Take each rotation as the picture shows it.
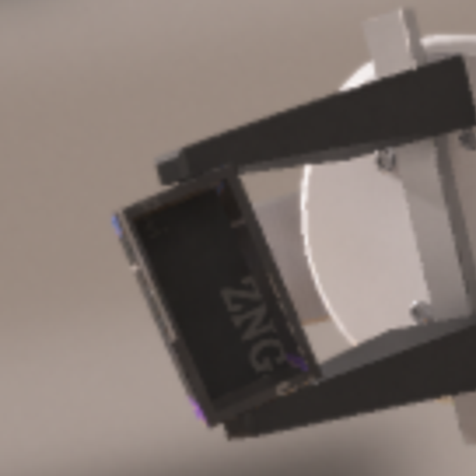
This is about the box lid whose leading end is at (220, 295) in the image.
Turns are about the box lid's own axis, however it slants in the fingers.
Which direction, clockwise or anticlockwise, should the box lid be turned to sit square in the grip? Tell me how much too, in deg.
Clockwise, 9°

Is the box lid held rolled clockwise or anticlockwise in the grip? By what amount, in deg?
Anticlockwise, 9°
